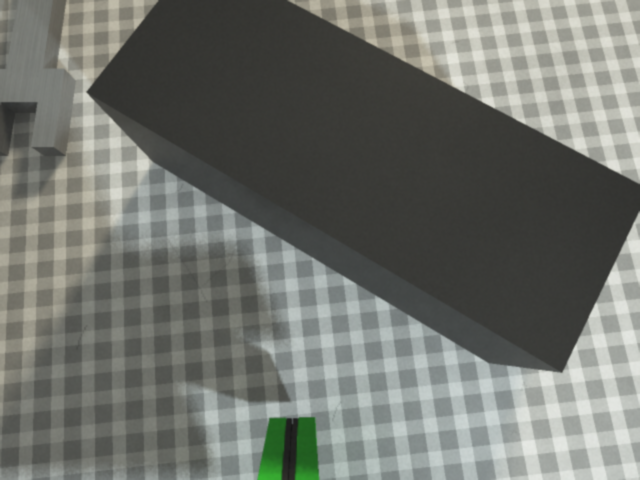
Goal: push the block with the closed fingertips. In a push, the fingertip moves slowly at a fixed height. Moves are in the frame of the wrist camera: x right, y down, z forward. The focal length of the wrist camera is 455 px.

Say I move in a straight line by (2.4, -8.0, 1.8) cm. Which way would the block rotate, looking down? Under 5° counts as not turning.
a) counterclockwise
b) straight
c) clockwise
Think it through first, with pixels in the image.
The push goes from (292, 427) to (367, 170).
In the image, it goes mostly up.
The center of mass is at (353, 173). Projected to the push's height, it's at (350, 187).
The push's line passes right of the center of mass.
Pushing up, right of the center of mass, turns it counterclockwise.
Answer: a

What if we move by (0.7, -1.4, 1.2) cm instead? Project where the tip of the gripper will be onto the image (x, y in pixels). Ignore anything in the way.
(315, 369)

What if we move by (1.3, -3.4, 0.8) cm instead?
(334, 311)
